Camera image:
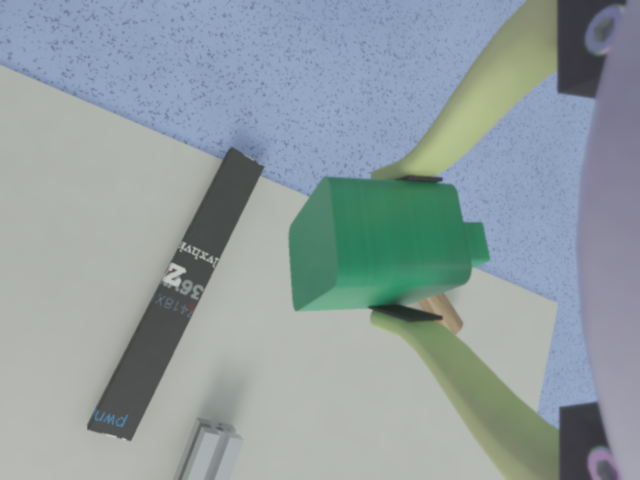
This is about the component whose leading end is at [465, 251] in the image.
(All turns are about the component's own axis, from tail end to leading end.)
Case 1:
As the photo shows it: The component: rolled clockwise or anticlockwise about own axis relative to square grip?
Anticlockwise
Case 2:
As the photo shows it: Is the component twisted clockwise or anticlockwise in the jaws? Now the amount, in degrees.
Anticlockwise, 17 degrees
